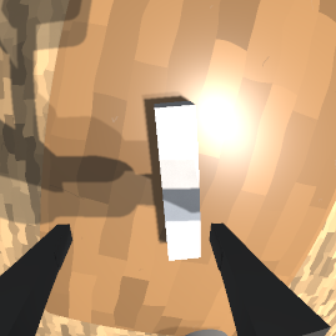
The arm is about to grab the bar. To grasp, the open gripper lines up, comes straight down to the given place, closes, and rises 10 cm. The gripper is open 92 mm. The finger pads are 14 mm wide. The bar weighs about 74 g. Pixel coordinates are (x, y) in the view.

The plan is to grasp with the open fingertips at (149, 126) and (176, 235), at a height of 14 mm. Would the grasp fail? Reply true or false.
true
